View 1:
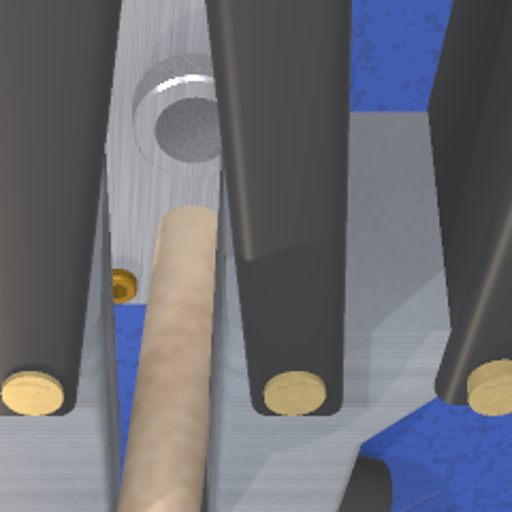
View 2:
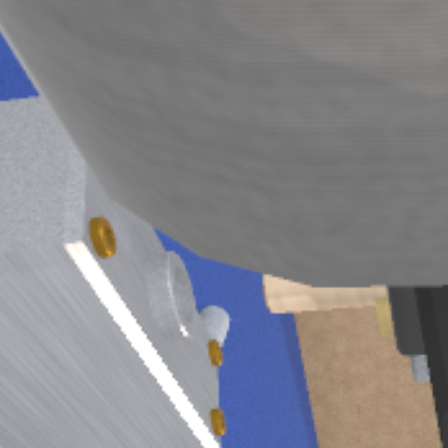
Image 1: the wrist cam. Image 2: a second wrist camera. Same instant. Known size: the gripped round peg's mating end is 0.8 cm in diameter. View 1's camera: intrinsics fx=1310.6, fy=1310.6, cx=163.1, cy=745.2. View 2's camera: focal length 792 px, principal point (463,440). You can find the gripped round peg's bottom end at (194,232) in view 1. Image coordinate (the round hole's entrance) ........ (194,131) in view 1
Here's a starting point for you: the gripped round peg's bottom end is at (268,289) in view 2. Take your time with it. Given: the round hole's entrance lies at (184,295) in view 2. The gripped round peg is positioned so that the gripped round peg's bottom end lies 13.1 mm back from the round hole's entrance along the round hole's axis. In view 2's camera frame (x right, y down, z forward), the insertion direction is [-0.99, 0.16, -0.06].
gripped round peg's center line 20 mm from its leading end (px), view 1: (176,375)
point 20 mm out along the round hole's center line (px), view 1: (196,271)
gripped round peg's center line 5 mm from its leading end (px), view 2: (298,286)
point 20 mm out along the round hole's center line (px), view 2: (308,276)
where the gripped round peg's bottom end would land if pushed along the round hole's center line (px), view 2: (187,300)
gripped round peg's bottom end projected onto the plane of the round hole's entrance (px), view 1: (193,142)
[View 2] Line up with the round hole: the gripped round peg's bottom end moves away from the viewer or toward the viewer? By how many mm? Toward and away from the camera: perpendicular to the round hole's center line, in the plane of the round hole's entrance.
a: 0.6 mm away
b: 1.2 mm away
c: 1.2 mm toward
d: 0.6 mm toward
c
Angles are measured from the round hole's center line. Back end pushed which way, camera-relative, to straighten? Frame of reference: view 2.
Away from the camera.
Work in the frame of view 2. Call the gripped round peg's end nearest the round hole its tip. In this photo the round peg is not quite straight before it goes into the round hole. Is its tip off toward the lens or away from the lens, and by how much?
Away from the lens, 5°
